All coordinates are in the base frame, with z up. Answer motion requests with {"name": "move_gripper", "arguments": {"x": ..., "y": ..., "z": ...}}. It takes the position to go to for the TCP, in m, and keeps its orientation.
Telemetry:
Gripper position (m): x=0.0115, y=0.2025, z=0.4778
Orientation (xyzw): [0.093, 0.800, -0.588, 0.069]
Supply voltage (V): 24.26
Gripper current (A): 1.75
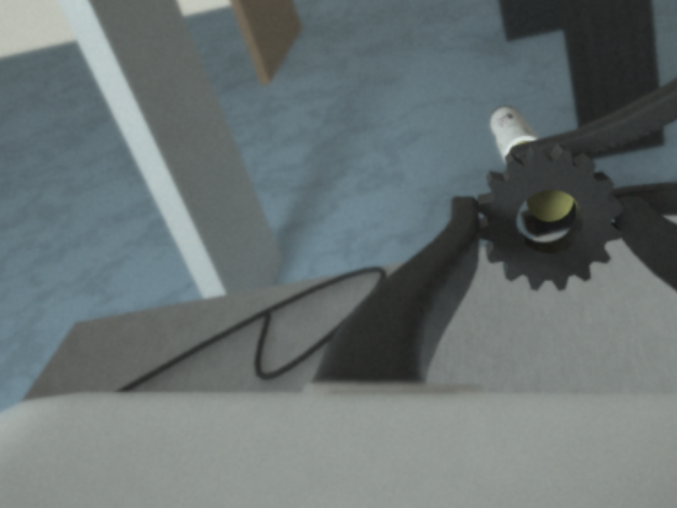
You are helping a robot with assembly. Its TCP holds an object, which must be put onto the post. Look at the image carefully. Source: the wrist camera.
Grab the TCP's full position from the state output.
x=0.0115, y=0.2025, z=0.4778
